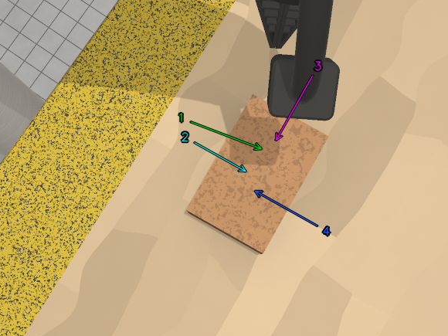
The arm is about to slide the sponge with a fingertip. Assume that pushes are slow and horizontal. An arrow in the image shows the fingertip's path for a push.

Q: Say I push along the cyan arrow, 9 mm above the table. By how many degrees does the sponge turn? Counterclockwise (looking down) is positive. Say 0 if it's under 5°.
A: 0
